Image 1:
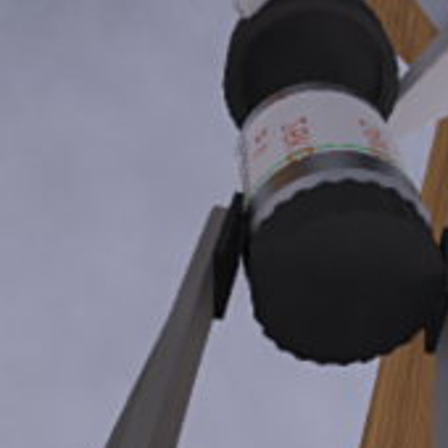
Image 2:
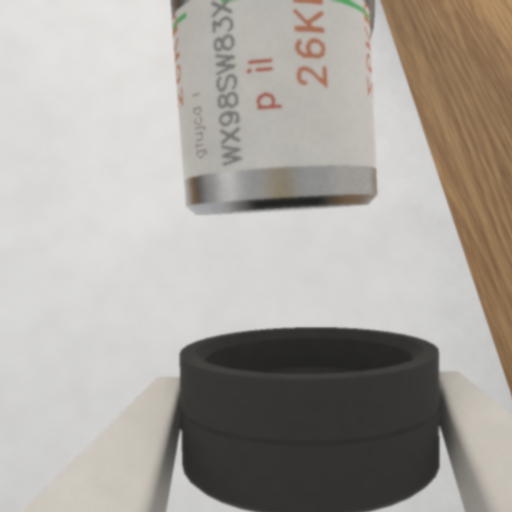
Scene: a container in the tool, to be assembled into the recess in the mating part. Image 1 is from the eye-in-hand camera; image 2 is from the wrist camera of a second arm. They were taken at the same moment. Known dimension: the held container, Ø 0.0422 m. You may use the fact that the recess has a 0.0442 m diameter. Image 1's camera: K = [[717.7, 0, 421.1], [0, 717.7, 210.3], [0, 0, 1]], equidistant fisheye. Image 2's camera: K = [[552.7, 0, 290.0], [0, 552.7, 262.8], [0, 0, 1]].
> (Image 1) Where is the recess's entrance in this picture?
(311, 84)
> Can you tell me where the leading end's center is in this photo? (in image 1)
(312, 151)
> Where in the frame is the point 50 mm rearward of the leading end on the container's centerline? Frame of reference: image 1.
(340, 258)
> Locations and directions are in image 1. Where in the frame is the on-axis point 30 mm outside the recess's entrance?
(317, 126)
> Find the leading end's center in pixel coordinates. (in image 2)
(282, 210)
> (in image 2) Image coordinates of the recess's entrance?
(308, 346)
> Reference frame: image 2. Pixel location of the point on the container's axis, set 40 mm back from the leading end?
(271, 25)
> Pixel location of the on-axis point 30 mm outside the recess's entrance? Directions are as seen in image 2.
(306, 206)
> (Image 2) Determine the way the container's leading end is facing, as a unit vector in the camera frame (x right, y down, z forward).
[0.06, 0.99, 0.08]
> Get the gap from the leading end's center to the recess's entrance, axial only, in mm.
29.7 mm
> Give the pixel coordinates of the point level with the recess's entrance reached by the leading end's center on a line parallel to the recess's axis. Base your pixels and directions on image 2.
(284, 342)
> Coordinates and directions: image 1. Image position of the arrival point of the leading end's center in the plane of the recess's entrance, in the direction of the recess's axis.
(307, 108)
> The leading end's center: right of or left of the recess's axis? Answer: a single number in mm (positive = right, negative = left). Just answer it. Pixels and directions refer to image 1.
-2.3
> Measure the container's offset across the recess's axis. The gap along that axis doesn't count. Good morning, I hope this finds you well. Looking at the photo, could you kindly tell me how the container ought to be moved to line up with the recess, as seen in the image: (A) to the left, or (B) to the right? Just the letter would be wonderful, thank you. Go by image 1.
B
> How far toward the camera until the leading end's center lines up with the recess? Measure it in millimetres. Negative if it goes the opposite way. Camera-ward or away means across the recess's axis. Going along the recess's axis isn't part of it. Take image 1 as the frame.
7.5
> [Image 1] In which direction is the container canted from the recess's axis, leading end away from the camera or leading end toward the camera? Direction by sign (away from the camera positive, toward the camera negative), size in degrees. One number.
-0.9
